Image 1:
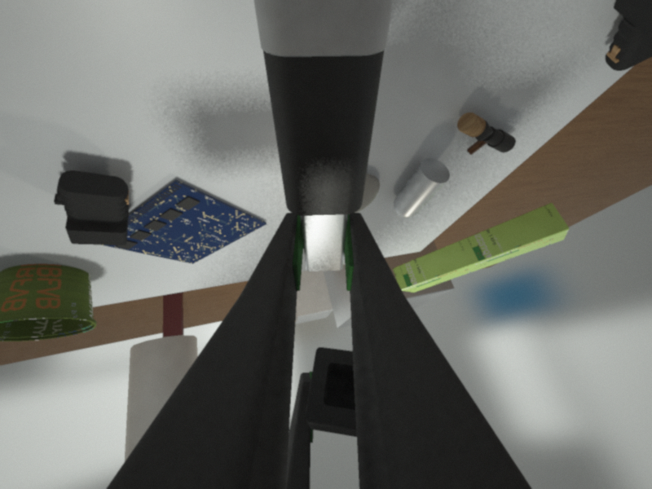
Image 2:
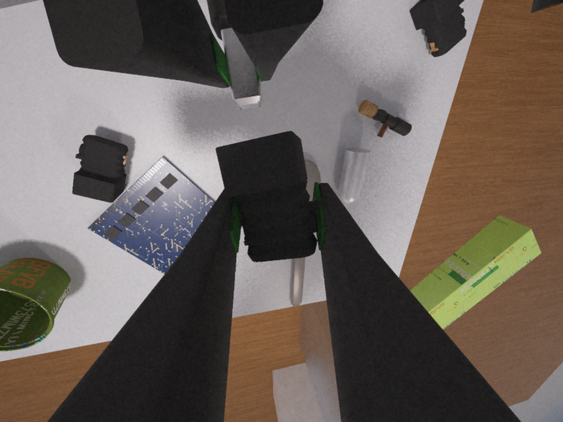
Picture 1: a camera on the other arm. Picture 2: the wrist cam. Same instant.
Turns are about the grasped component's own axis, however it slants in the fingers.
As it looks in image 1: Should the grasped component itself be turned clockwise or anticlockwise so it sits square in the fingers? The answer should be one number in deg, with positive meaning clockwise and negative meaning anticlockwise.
-12

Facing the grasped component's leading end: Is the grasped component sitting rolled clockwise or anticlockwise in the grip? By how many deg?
12 degrees clockwise

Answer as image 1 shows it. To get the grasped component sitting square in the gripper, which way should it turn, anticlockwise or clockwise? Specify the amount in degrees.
12 degrees anticlockwise

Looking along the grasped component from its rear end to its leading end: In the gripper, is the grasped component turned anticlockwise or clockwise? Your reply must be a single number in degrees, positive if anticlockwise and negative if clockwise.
+12
